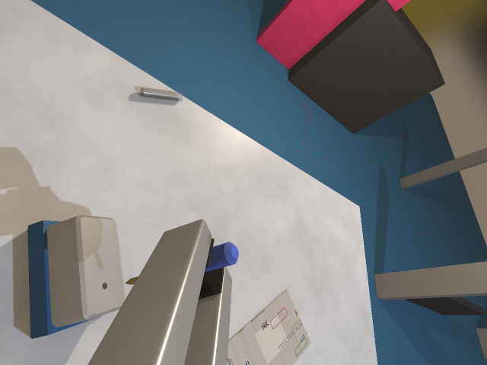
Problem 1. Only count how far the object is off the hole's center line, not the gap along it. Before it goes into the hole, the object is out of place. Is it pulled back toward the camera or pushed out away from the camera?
Pulled back
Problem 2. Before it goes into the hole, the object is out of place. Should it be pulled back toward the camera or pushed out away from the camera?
Pushed out
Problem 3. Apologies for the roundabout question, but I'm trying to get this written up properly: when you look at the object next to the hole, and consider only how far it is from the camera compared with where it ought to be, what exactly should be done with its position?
Move it farther from the camera
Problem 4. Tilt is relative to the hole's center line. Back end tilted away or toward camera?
toward
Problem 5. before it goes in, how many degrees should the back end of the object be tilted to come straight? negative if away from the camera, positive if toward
-15.4°
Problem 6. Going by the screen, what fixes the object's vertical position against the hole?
Bring it higher
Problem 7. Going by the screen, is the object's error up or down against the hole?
The error is down on the screen.
